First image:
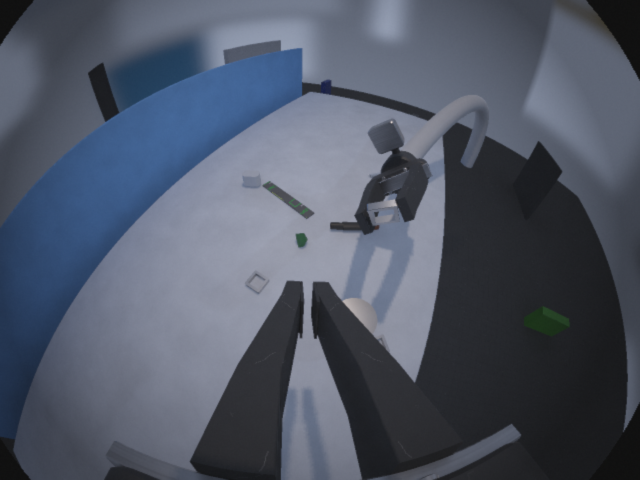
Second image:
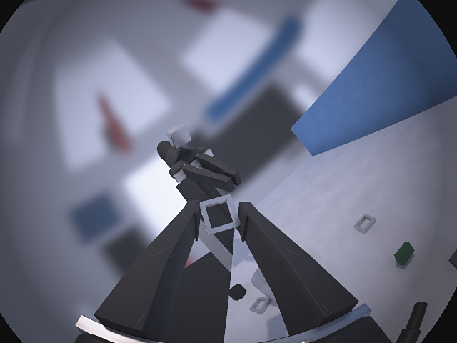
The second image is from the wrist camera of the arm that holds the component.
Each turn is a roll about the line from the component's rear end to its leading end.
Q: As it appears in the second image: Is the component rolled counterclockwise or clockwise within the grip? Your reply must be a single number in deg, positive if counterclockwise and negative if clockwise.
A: 18
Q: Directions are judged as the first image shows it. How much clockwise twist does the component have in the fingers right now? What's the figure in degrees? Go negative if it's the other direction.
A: 18
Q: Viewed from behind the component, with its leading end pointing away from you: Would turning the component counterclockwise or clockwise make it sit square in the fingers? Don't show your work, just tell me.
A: clockwise
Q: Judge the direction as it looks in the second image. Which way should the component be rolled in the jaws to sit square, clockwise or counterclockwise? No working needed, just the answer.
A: clockwise
